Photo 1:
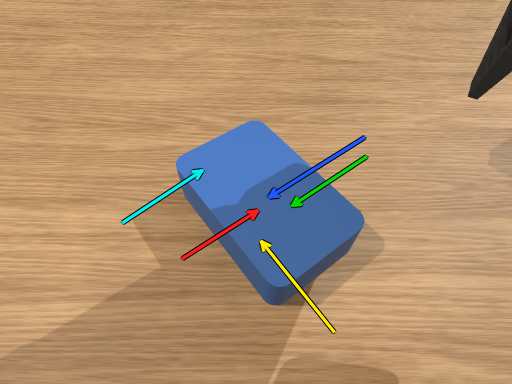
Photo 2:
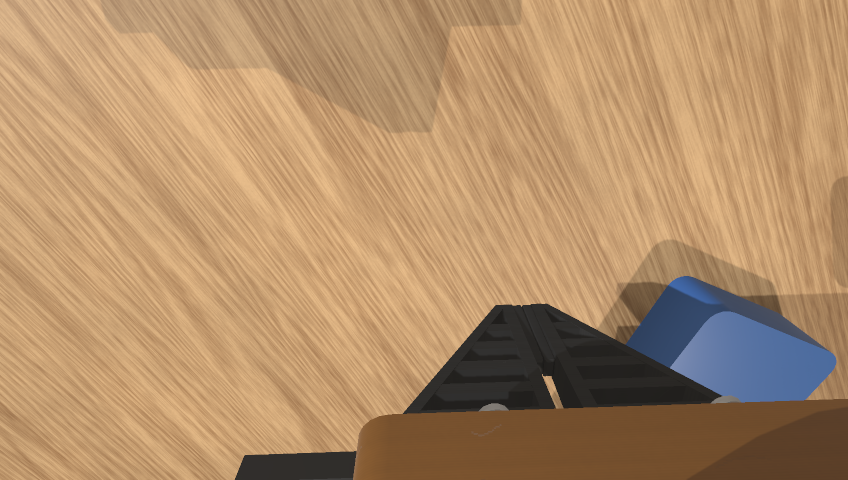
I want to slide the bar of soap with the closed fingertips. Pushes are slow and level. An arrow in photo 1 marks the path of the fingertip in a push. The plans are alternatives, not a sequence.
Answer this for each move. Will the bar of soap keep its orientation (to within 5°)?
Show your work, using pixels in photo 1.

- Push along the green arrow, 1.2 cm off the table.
Center of mass: [264, 203]
Path: [366, 156] to [292, 205]
Looking along the push, its line passes 1.0 cm left of the center of mass.
Pushing on the left turns it clockwise.
Answer: No

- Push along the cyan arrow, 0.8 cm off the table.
Center of mass: [264, 203]
Path: [123, 222] to [201, 170]
Looking along the push, its line passes 4.5 cm left of the center of mass.
Pushing on the left turns it clockwise.
Answer: No
